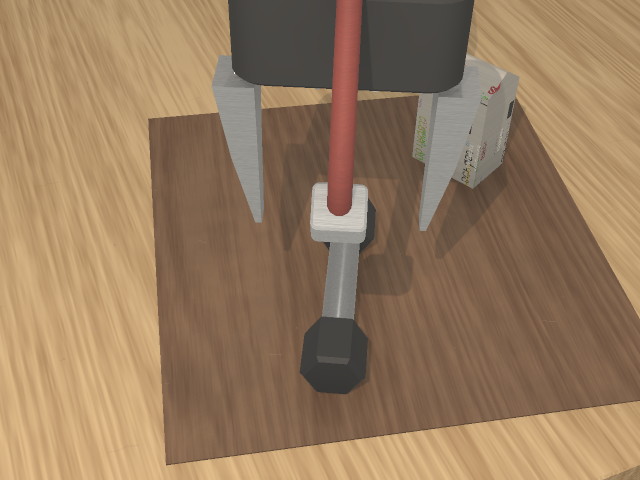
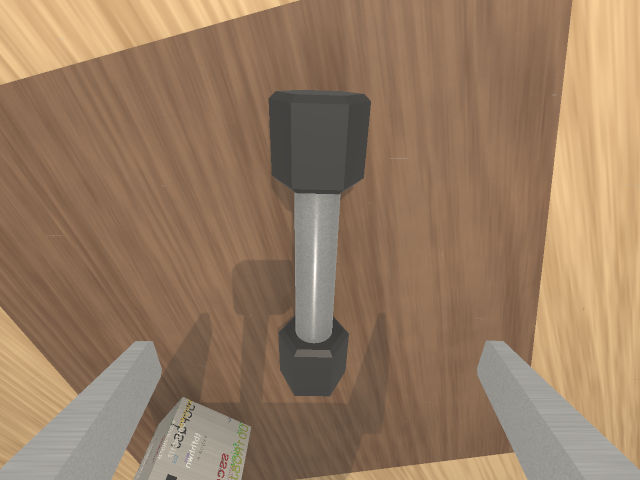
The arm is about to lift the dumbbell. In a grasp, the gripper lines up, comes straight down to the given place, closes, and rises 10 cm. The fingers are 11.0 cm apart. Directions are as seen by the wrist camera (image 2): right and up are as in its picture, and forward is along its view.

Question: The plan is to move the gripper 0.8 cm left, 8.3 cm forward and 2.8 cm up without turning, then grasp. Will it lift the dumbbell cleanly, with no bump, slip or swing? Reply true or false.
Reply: true
